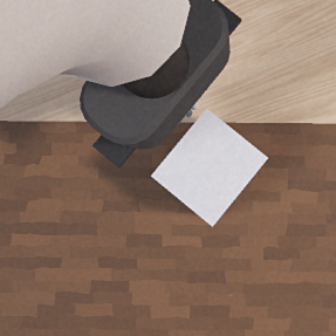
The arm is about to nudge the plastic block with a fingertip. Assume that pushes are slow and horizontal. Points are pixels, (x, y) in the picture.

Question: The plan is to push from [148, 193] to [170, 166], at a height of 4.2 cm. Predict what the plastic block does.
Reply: It slides, and turns clockwise by about 20° (seen from above).
